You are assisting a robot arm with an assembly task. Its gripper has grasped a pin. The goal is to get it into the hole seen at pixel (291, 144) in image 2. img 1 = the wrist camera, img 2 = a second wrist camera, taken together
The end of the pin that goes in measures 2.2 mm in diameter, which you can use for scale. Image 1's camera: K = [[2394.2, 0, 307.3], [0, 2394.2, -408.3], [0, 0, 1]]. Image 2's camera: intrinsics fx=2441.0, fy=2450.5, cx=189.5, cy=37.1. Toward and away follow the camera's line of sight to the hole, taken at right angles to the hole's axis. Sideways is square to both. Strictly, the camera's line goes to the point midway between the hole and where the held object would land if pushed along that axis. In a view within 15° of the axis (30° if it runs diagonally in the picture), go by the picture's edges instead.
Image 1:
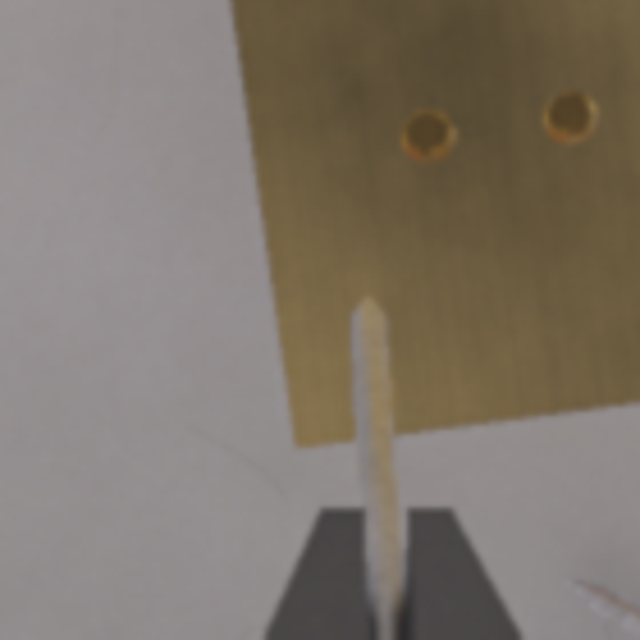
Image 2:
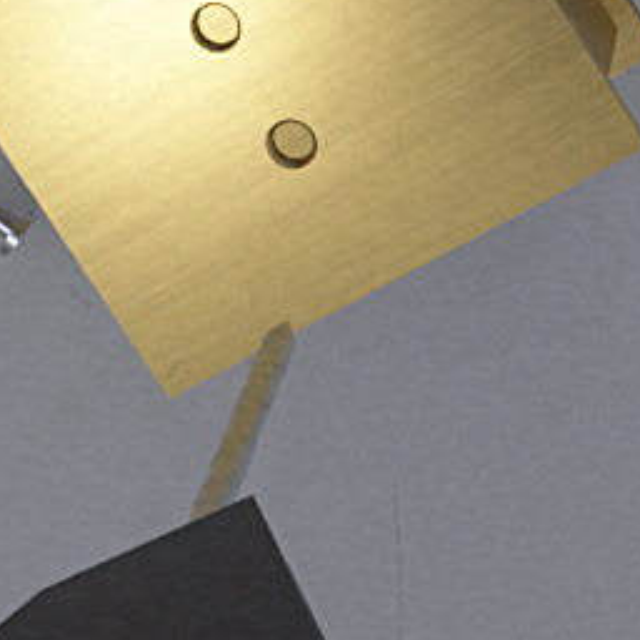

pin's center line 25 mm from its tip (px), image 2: (218, 492)
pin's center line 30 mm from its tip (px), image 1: (380, 543)
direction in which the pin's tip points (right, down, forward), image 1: [0.00, -0.15, 0.99]
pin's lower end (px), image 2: (287, 322)
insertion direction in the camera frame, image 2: [0.22, -0.29, 0.93]
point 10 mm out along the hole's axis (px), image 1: (436, 186)
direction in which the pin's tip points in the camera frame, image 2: [0.20, -0.30, 0.93]
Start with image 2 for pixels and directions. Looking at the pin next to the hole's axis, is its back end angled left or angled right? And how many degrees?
right, 1 deg
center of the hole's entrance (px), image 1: (428, 136)
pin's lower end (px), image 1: (367, 298)
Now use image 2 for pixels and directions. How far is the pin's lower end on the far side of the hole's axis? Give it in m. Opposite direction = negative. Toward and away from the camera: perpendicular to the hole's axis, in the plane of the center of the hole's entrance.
0.0020
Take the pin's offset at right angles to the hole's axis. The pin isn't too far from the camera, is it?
Yes, it is.
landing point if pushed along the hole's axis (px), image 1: (355, 161)
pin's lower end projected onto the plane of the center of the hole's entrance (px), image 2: (344, 197)
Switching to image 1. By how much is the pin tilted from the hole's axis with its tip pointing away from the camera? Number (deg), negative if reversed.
-1
